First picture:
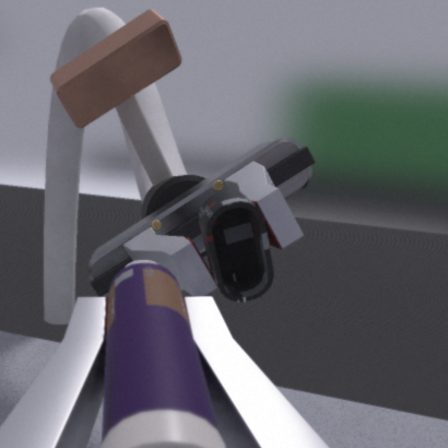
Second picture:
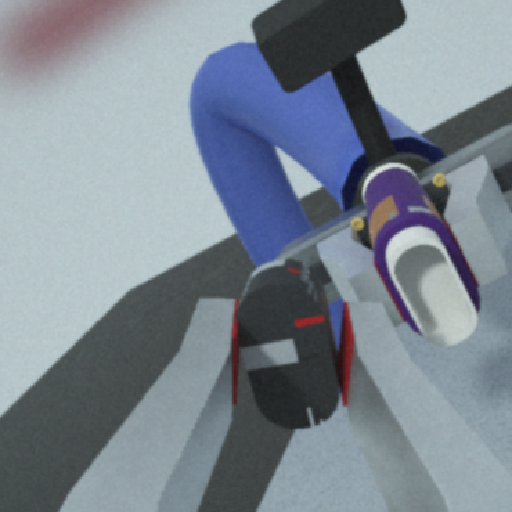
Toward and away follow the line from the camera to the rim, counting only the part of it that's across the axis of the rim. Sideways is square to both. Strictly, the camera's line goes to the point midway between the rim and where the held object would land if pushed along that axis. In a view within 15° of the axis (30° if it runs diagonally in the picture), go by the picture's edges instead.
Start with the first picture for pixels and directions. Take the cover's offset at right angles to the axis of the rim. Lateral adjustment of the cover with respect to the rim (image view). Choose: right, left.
Left

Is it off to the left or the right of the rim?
right

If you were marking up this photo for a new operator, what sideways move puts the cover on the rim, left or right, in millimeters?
Left, 33.0 mm
